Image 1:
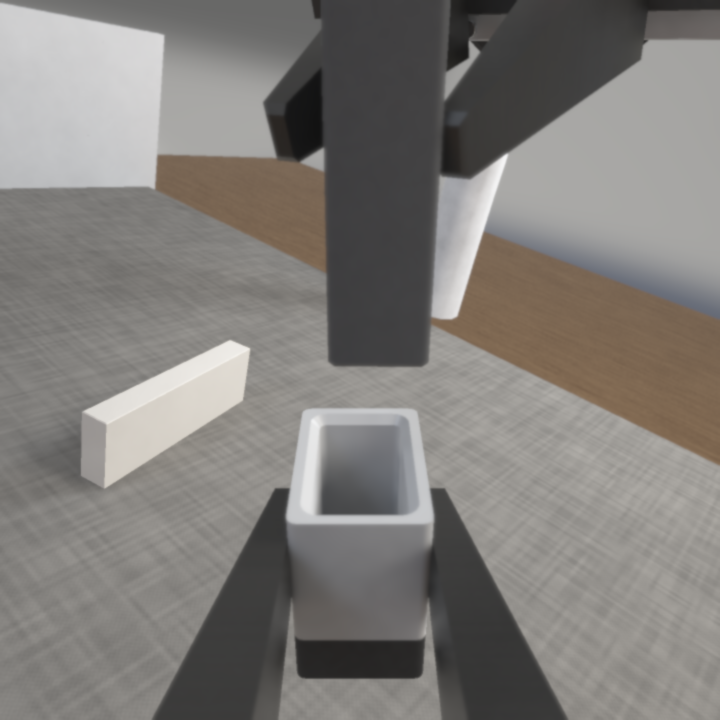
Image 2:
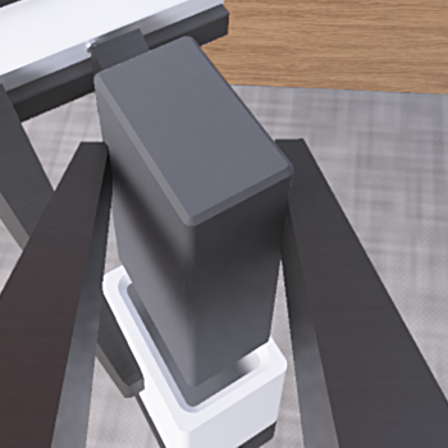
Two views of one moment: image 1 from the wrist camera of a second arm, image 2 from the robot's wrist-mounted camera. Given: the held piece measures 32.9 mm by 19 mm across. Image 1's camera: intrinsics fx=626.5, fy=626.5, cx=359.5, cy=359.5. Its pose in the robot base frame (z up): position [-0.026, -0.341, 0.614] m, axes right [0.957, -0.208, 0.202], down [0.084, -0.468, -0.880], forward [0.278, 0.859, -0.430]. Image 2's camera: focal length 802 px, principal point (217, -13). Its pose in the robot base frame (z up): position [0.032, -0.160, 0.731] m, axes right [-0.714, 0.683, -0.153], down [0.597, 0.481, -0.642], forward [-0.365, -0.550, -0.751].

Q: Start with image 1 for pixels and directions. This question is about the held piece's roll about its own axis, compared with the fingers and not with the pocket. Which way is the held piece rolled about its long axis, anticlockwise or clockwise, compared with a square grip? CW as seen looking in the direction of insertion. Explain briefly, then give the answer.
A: Across its tip, its midline runs from (335, 333) to (417, 333)
Square in the fingers, that would run from (341, 325) to (413, 342)
So it's rolled about 29° anticlockwise
So: anticlockwise

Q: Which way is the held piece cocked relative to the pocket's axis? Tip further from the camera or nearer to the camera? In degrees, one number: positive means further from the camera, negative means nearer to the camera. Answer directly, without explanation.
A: 0

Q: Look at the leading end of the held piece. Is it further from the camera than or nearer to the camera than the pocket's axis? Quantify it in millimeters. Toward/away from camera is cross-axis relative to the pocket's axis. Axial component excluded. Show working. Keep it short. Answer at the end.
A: Image 1: tip at (376, 333), pocket at (360, 458)
Image 2: tip at (191, 296), pocket at (191, 320)
Let g be the gap along the axis, d the offset away from image 1's camera, and s the offset to the right in image 1
s ≈ 3.4 mm
In image 1 it looks 26.0 mm out along the axis: 0.81 g + 0.58 d - 0.01 s = 26.0
In image 2 it looks 4.6 mm out along the axis: 0.42 g - 0.8 d - 0.43 s = 4.6
Solving: g = 27.3 mm, d = 6.8 mm
So: 6.8 mm further

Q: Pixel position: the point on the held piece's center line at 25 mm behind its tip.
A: (378, 215)

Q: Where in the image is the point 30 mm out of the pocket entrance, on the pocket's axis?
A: (360, 334)

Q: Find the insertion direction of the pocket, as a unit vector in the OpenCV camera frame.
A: [0.00, 0.89, 0.45]

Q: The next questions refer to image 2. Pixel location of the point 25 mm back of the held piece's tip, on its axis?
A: (190, 236)

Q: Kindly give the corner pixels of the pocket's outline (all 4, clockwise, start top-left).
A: (123, 283), (192, 246), (264, 360), (190, 406)

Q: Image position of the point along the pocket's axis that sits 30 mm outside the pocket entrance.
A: (190, 257)

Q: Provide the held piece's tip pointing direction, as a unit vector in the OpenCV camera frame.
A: [-0.02, 0.73, 0.69]

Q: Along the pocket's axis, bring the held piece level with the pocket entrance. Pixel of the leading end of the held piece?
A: (192, 351)

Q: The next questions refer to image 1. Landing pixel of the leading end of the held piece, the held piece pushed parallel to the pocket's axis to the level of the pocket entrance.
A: (375, 441)
